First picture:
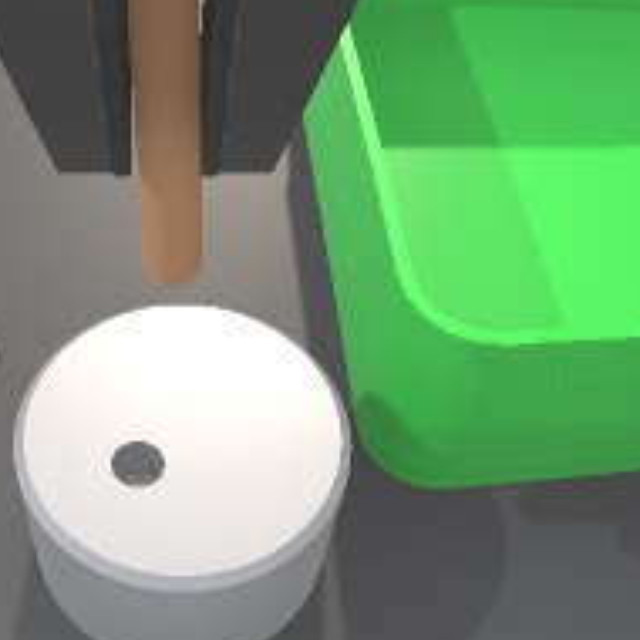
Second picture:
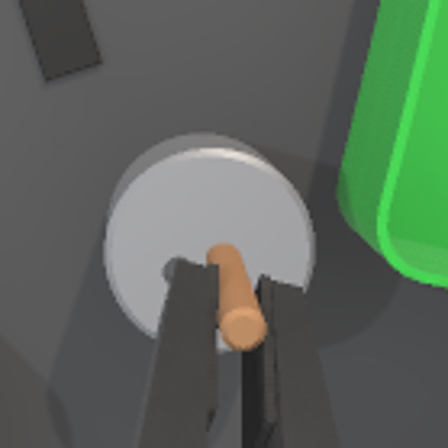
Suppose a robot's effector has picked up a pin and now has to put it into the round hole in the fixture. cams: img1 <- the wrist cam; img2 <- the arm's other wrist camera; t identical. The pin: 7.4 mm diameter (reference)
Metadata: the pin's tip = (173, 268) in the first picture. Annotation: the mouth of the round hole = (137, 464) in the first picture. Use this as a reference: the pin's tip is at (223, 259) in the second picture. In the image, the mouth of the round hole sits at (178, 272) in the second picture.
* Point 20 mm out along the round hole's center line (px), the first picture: (134, 388)
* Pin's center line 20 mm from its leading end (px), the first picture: (169, 156)
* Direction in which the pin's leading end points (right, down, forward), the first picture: [0.03, 0.69, 0.72]
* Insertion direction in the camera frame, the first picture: [0.00, 0.70, 0.71]
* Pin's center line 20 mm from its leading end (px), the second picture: (230, 284)
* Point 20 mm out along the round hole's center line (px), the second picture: (183, 294)
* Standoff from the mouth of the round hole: 30.0 mm
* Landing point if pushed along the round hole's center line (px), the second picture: (211, 229)
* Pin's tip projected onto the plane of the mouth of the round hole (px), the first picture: (172, 396)

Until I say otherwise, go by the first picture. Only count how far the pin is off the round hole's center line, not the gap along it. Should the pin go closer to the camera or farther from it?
Closer

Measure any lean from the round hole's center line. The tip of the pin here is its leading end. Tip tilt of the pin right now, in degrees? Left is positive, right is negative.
-2°

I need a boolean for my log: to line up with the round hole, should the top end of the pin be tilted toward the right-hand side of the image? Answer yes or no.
yes

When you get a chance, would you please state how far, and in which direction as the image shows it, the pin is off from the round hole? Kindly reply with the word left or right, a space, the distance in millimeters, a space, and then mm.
right 5.3 mm

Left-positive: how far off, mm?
-5.3 mm

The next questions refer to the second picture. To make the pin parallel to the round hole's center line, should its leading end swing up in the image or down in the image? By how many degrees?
0°
